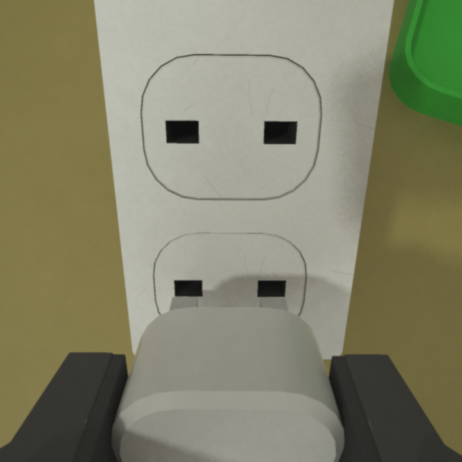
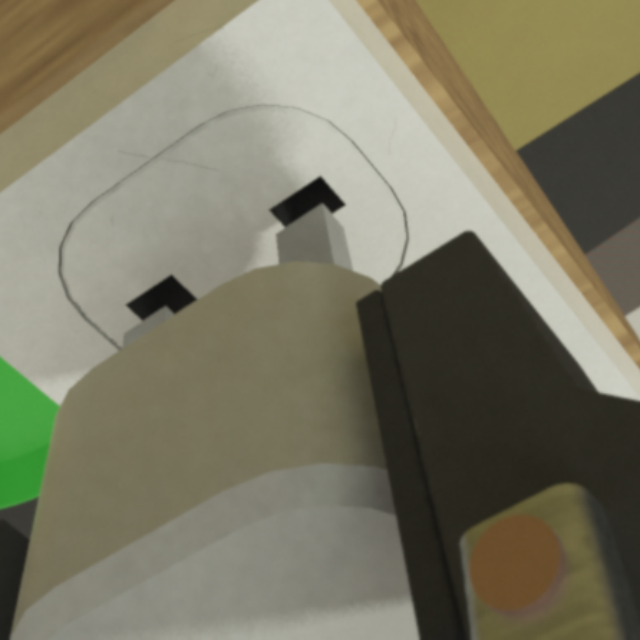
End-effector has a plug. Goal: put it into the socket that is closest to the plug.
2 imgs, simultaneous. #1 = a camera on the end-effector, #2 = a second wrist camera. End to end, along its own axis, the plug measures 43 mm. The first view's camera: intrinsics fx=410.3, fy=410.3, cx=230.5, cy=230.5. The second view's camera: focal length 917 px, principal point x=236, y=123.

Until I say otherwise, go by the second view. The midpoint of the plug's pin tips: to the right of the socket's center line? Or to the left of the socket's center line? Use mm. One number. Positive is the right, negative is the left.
0

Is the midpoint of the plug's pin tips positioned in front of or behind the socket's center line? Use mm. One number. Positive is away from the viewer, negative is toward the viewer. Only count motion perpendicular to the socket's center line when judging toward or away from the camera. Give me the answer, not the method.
-1

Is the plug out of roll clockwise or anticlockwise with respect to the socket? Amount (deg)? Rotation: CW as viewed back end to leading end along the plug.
0°
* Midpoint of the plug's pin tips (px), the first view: x=228, y=303
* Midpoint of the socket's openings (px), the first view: x=230, y=288
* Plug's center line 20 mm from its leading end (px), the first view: x=228, y=357
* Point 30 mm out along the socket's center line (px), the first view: x=230, y=369
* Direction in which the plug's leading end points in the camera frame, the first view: [0.00, -0.40, 0.92]
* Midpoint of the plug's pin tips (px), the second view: x=230, y=279
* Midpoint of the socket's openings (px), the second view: x=232, y=256
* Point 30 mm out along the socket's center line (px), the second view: x=237, y=455
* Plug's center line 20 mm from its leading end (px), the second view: x=234, y=410
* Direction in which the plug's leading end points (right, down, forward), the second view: [-0.02, -0.46, 0.89]
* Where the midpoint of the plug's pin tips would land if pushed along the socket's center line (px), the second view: x=229, y=250
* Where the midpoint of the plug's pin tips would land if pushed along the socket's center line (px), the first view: x=228, y=291

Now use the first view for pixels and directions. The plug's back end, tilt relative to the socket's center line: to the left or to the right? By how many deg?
0°
